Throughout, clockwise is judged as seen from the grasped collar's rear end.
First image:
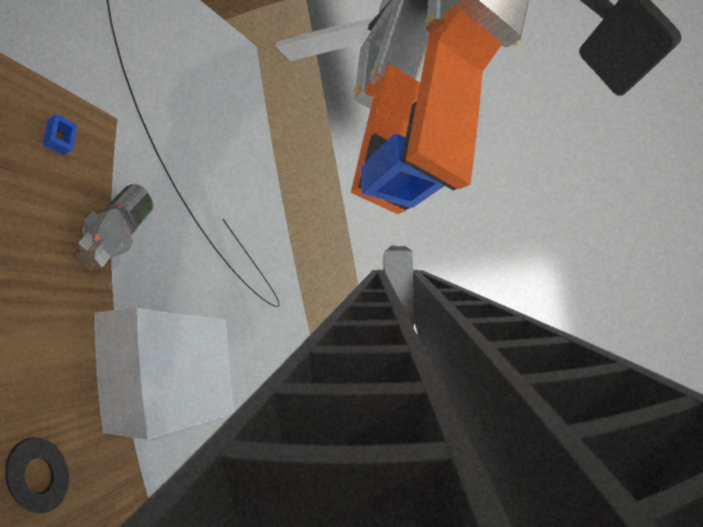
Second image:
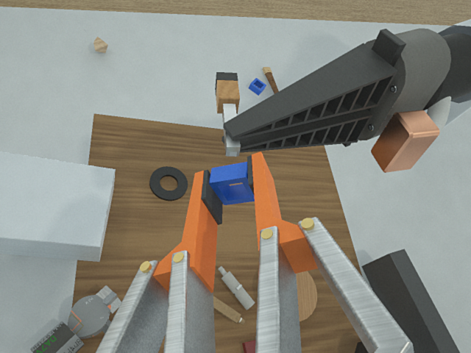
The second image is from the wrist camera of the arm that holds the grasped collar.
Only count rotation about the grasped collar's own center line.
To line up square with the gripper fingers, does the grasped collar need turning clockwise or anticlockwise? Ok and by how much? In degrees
0°
